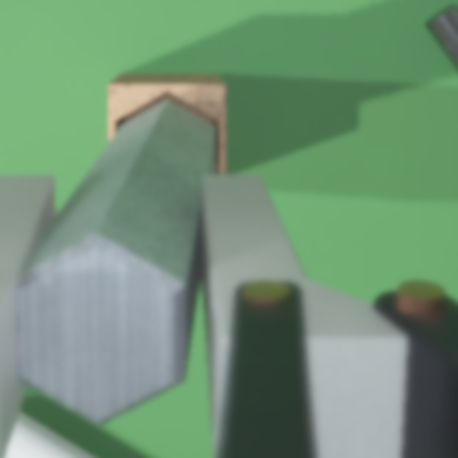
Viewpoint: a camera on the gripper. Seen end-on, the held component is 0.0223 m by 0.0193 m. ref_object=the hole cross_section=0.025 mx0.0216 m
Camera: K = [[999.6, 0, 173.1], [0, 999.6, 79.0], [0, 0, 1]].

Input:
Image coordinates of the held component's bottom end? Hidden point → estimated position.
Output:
(168, 152)

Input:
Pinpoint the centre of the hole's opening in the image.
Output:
(167, 150)

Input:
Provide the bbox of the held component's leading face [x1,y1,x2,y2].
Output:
[127, 107, 210, 196]

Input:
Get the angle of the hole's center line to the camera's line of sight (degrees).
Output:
7 deg

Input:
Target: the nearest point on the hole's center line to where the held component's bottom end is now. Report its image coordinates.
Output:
(167, 152)

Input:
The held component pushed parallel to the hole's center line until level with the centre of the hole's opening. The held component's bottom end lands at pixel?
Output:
(168, 150)

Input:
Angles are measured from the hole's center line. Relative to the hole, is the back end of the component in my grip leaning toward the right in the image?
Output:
No

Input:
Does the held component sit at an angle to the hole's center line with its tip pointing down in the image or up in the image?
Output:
Up
